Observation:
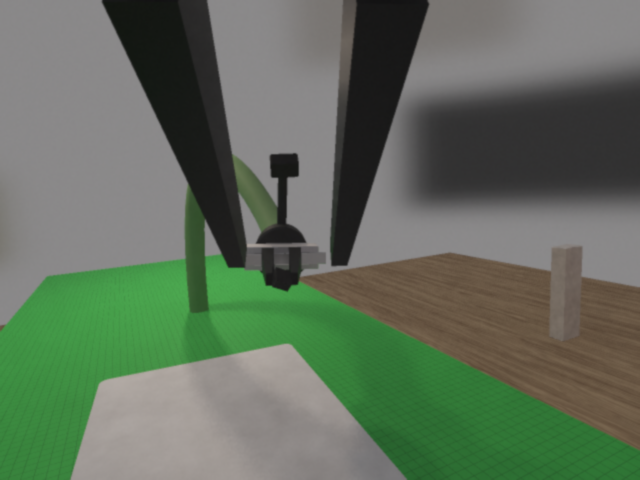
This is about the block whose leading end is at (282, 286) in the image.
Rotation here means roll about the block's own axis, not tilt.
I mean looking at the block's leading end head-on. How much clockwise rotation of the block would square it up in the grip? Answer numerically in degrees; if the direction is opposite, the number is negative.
-25
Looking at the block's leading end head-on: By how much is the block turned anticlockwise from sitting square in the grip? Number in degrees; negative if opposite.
-25
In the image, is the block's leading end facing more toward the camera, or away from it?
toward
